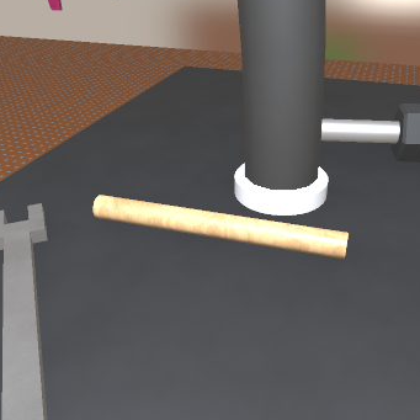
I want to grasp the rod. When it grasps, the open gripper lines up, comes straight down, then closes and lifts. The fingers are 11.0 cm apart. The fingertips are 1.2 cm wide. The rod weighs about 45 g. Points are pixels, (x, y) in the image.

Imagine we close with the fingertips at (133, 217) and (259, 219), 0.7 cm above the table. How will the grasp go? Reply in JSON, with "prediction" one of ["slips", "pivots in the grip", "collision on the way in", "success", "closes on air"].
{"prediction": "collision on the way in"}
